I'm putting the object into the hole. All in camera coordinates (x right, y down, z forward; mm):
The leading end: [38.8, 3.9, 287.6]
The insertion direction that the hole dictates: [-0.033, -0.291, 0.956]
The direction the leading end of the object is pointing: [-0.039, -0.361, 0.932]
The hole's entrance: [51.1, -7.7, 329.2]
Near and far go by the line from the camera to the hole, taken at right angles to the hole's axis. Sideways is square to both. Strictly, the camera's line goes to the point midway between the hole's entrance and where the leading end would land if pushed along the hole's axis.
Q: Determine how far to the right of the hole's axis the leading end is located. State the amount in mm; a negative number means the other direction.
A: -11
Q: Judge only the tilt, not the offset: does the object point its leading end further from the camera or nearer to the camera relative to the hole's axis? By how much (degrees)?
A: 4° nearer
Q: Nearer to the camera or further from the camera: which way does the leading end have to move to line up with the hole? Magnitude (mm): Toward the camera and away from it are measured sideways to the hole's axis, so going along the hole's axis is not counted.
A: 8 mm further
